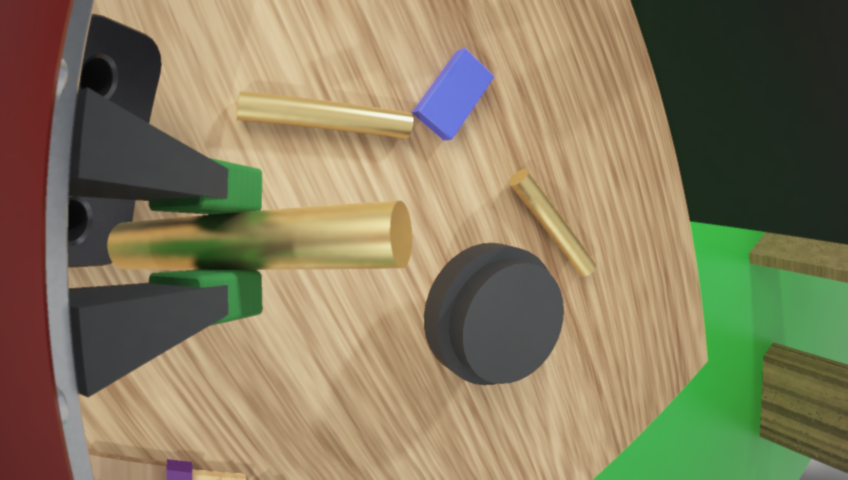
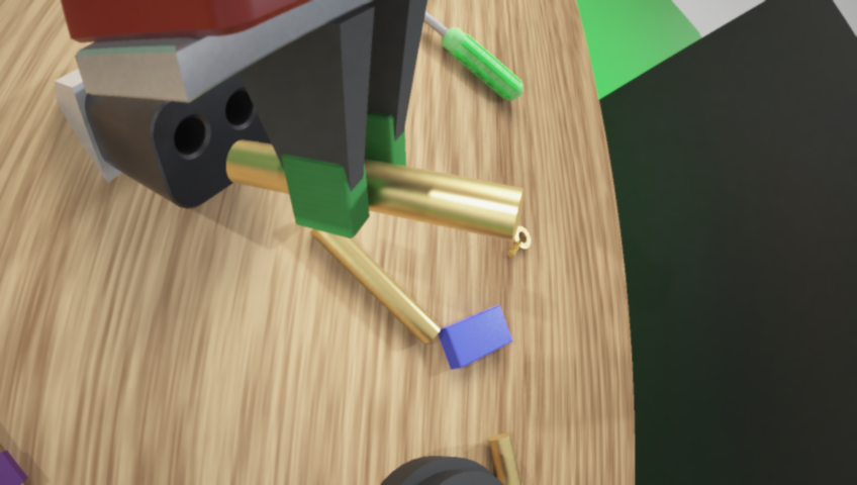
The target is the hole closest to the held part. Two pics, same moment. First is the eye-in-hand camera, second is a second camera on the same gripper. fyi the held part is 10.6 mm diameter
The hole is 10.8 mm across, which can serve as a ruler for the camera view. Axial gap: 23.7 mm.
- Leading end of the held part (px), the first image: (125, 246)
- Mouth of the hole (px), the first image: (73, 221)
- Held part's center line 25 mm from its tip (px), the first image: (202, 242)
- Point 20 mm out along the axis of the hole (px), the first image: (115, 236)
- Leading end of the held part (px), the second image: (240, 161)
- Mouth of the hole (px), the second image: (192, 136)
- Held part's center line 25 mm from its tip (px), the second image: (329, 177)
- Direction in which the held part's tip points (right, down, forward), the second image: [-0.95, -0.21, 0.25]
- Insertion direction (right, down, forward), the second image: [-0.85, -0.35, 0.40]
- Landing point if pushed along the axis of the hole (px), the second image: (188, 140)
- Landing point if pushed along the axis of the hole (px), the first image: (74, 227)
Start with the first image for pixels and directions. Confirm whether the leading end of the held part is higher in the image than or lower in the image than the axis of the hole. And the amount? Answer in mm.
1.3 mm lower
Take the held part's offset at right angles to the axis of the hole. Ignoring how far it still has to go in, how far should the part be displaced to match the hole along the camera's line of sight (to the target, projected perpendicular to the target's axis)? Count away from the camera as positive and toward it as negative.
-0.8 mm
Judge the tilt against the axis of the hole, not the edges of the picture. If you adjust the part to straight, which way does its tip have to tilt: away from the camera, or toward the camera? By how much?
Toward the camera, 3 degrees
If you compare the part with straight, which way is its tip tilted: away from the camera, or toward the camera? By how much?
Away from the camera, 3 degrees
